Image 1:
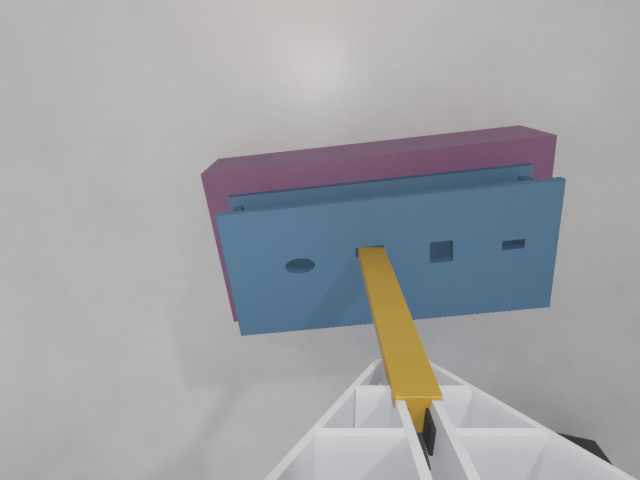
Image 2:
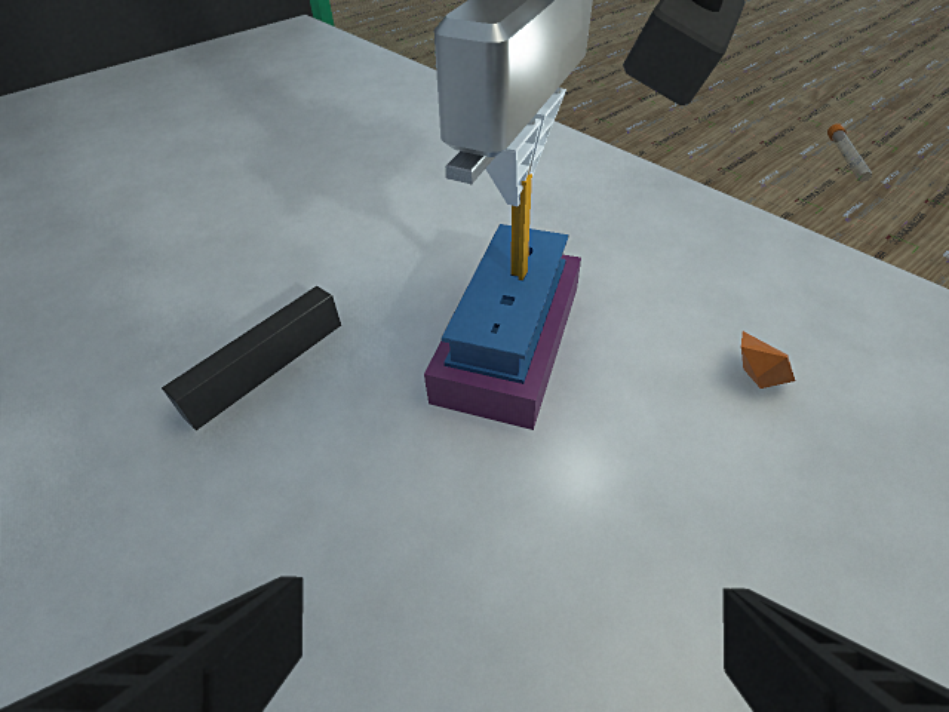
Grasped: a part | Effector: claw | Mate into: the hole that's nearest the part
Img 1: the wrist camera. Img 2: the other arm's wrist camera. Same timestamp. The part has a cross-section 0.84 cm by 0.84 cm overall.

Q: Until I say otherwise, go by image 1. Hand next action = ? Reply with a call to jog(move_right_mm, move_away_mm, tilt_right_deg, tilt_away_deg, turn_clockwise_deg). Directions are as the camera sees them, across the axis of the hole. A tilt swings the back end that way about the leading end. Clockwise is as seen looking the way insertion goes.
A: jog(0.0, 0.0, 0, 0, -6)
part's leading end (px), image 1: [370, 259]
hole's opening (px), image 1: [370, 258]
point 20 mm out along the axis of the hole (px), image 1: [378, 290]
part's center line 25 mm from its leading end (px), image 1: [382, 299]
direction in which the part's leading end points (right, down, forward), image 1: [-0.01, -0.37, 0.93]
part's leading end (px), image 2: [518, 274]
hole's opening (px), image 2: [518, 275]
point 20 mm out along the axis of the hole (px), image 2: [519, 247]
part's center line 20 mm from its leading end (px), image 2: [519, 247]
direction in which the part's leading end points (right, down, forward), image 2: [0.04, 0.68, 0.73]
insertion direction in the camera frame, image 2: [0.04, 0.68, 0.73]
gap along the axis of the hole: 0.2 mm
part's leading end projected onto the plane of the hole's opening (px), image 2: [518, 275]
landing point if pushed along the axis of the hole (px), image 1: [370, 258]
